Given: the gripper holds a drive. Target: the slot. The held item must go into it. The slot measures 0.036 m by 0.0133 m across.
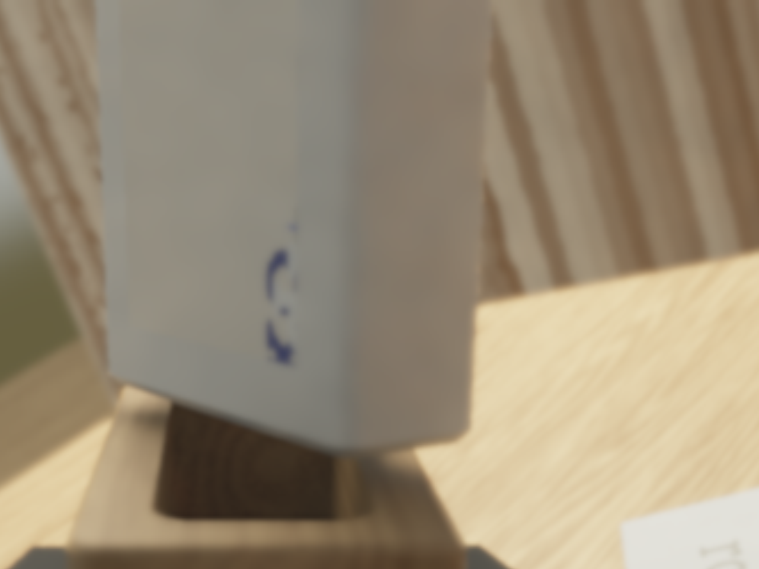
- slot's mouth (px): [257, 445]
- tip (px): [268, 409]
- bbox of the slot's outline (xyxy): [152, 392, 373, 522]
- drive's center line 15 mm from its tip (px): [269, 189]
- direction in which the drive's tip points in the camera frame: [0.01, 0.95, 0.30]
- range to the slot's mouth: 9.2 cm
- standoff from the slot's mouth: 2.1 mm
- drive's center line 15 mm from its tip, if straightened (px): [270, 189]
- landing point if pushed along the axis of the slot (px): [268, 437]

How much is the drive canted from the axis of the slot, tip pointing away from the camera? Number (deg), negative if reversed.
-1

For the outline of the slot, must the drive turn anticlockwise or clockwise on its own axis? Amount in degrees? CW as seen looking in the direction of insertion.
clockwise, 30°

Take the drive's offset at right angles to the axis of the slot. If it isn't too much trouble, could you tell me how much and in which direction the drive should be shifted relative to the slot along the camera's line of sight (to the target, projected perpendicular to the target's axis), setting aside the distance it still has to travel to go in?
2.2 mm toward the camera

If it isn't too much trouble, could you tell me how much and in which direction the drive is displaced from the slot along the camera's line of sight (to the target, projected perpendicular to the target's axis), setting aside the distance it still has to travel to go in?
2.2 mm away from the camera
